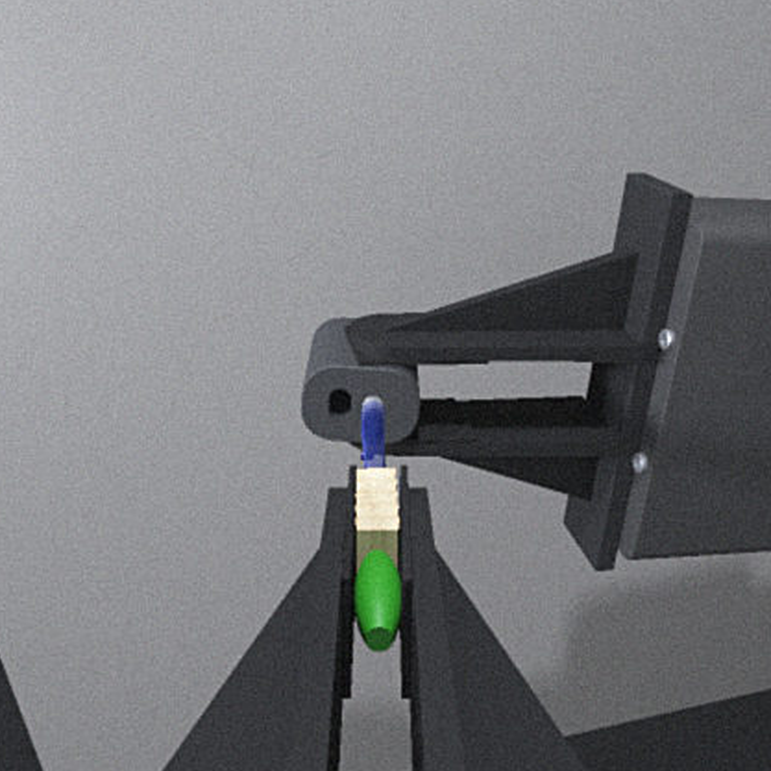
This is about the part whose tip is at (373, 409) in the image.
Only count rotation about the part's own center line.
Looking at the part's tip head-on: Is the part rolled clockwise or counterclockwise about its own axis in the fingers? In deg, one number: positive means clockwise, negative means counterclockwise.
0
